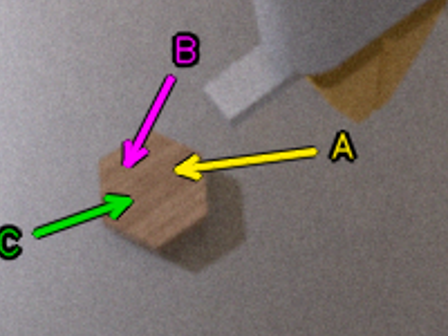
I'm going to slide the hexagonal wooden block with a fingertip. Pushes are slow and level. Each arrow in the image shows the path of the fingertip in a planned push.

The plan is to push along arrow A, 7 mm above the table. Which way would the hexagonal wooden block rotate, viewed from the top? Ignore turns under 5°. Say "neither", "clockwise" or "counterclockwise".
counterclockwise
